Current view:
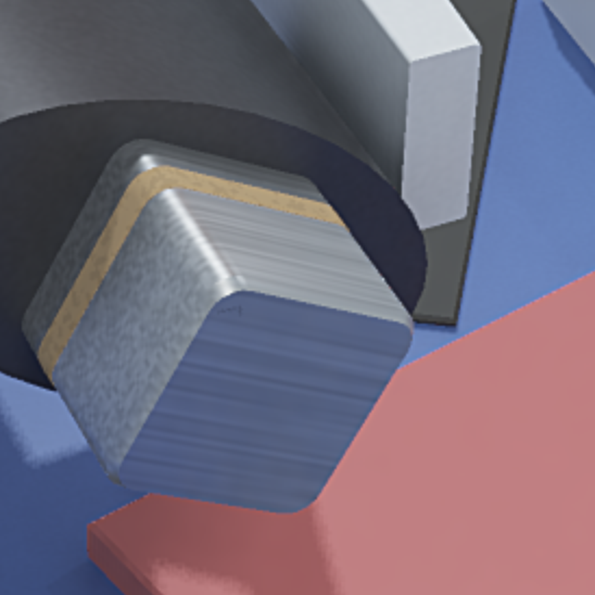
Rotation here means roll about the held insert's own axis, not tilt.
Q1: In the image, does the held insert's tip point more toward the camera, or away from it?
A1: Toward
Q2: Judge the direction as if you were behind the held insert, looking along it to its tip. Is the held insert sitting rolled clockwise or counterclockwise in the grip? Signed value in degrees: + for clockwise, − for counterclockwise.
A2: -31
